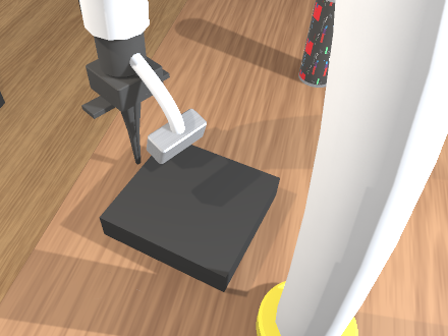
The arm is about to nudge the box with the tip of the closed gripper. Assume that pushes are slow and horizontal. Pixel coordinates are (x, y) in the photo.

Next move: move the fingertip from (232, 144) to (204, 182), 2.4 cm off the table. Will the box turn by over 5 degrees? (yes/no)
no
